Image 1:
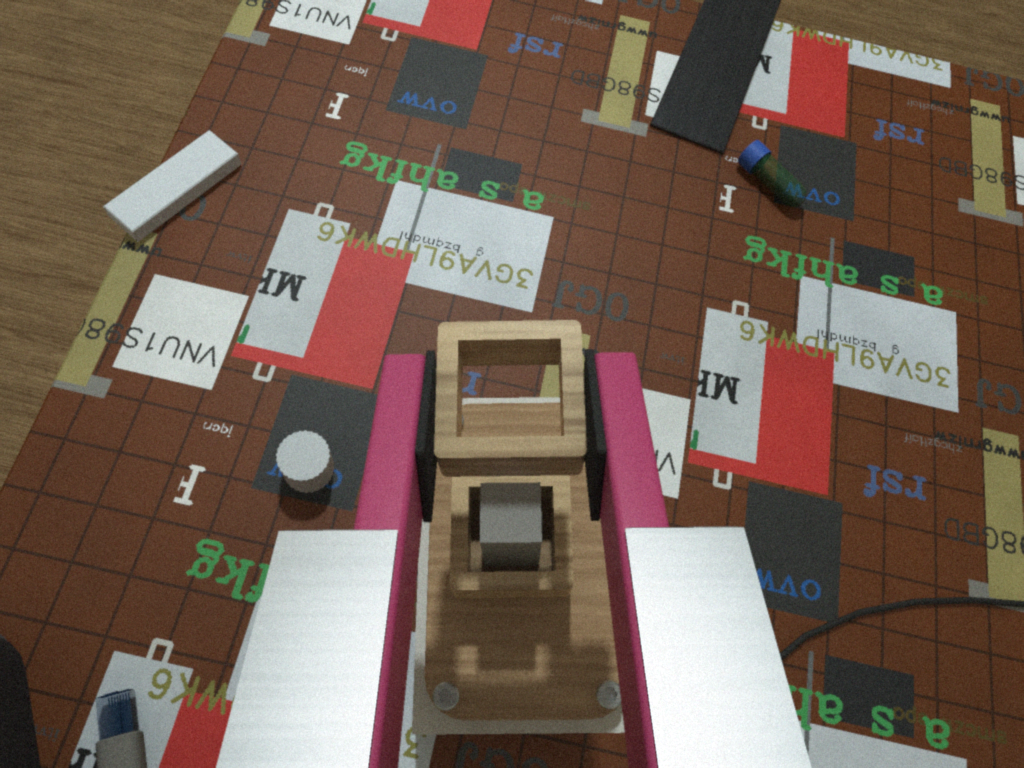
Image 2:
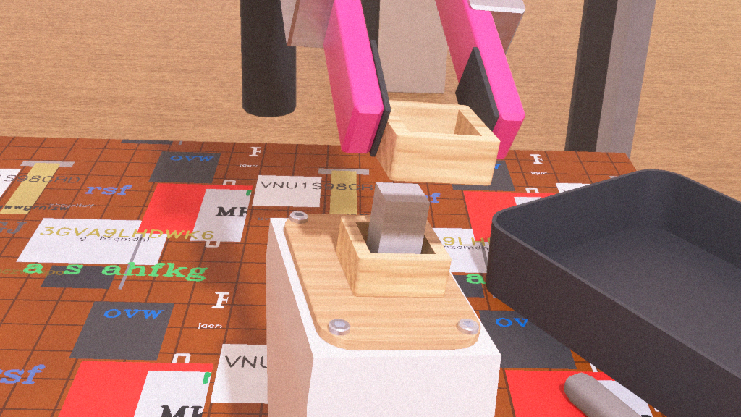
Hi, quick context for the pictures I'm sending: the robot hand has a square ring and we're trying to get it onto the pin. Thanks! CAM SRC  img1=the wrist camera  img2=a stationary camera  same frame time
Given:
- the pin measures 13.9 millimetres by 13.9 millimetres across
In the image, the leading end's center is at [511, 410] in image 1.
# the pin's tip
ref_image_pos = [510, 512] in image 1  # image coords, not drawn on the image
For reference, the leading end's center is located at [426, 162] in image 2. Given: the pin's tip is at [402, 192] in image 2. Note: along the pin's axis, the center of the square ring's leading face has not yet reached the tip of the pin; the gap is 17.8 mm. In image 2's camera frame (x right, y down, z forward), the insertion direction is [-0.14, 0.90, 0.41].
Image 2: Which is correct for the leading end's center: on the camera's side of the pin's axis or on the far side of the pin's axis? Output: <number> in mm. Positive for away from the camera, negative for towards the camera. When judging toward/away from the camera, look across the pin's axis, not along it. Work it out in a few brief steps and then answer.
Image 2: leading end at [426, 162], pin at [402, 192]
Image 1: leading end at [511, 410], pin at [510, 512]
Let g be the gap along the axis, d the offset away from image 2's camera, and s the offset to the right in image 2
s ≈ 5.6 mm
In image 2 it looks 9.6 mm out along the axis: 0.92 g + 0.39 d = 9.6
In image 1 it looks 21.8 mm out along the axis: 0.24 g - 0.91 d + 0.34 s = 21.8
Solving: g = 17.7 mm, d = -17.2 mm
So: -17.2

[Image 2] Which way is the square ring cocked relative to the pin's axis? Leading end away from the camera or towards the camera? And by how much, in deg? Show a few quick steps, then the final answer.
If it were straight, the square ring would be seen about 69° from end-on
It's seen about 69° from end-on
Its rear end leans 69 - 69 = 0°
So: 0°
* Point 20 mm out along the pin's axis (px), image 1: [510, 487]
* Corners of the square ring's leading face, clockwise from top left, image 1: [444, 349], [577, 347], [582, 475], [440, 477]
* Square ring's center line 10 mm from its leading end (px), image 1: [510, 392]
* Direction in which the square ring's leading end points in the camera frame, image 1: [0.02, 0.39, 0.92]
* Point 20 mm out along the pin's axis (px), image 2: [412, 132]
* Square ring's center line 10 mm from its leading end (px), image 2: [433, 130]
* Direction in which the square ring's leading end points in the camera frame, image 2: [-0.15, 0.90, 0.41]
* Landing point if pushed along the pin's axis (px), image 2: [417, 218]
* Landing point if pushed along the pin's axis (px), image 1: [511, 437]
